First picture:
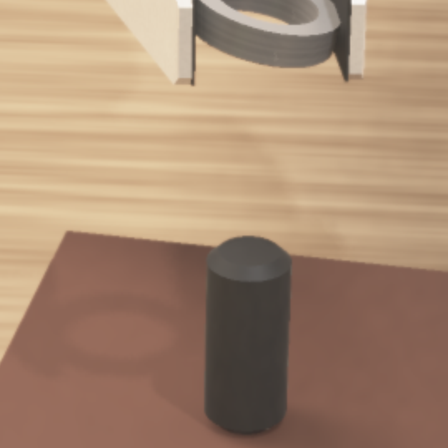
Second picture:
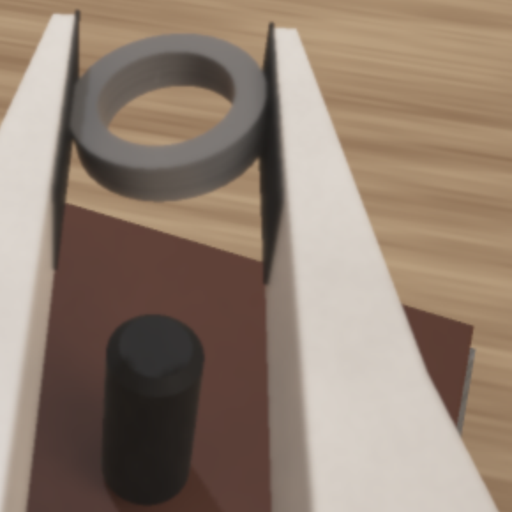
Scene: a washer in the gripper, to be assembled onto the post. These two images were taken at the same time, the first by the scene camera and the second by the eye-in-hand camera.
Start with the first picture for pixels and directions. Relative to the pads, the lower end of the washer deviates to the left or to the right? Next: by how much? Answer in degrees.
12 degrees left
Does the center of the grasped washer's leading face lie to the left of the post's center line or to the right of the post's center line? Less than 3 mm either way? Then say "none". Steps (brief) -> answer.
Lower end at x=258, y=34, post at x=249, y=250
Gap along the axis ≈ 42.9 mm
Pushed straight on, it lands at x=252, y=257
Its miss has a component of 3.2 px to the right
Scale that way ≈ 5.66 px/mm
Offset = 3.2 / 5.66 = 0.6 mm
Answer: none
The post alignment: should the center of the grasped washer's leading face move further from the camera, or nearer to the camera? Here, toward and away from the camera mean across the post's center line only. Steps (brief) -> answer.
The first picture: lower end at x=258, y=34, post at x=249, y=250
The second picture: lower end at x=172, y=131, post at x=155, y=346
Let g be the gap along the axis, d the offset away from the first picture's camera, and s the offset to the right in the first picture
s ≈ 0.6 mm
In the first picture it looks 36.3 mm out along the axis: 0.88 g + 0.48 d = 36.3
In the second picture it looks 27.5 mm out along the axis: 0.59 g - 0.8 d + 0.08 s = 27.5
Solving: g = 42.8 mm, d = -2.8 mm
Answer: Further
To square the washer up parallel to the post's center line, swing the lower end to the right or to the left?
Right
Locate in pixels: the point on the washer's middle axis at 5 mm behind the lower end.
x=265, y=7
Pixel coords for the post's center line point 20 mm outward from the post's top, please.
x=252, y=149
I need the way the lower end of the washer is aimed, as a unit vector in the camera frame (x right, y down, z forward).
[-0.24, 0.84, 0.48]
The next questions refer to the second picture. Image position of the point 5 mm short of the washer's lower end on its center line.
x=167, y=103
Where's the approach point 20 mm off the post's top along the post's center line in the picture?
x=163, y=260
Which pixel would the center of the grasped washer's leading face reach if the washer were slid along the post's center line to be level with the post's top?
x=155, y=331
